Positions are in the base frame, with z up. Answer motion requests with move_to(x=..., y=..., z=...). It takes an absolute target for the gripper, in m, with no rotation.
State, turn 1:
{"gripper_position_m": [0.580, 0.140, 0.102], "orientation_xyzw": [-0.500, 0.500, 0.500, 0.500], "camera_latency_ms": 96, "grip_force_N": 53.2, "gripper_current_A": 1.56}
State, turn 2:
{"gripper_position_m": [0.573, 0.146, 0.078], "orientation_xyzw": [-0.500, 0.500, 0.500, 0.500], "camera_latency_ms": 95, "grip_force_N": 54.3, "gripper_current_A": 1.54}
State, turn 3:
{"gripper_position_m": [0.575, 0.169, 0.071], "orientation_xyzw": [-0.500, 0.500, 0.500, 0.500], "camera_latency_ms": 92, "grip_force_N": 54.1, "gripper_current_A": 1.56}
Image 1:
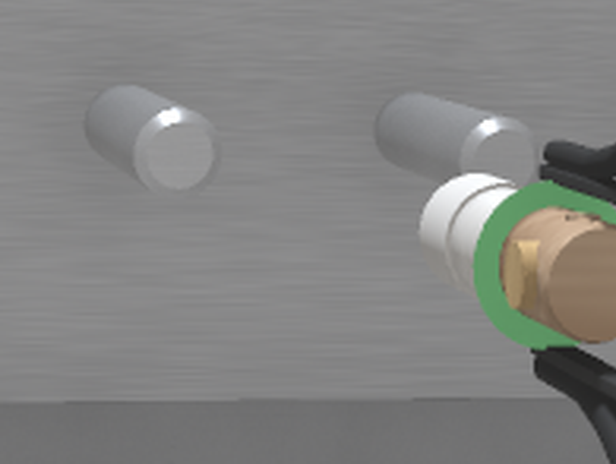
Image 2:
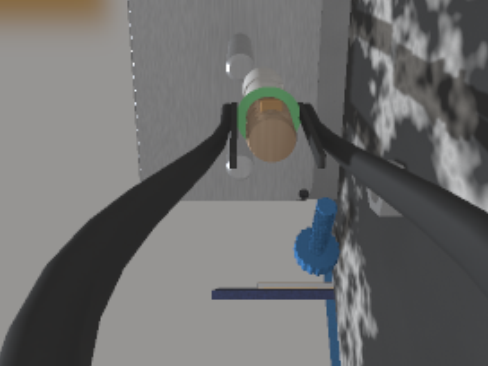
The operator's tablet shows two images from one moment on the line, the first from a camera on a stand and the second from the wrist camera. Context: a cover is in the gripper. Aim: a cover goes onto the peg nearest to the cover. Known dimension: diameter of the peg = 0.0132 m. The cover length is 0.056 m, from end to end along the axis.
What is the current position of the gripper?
[0.575, 0.169, 0.071]

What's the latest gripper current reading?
1.56 A

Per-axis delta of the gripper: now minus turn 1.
[-0.005, 0.029, -0.031]
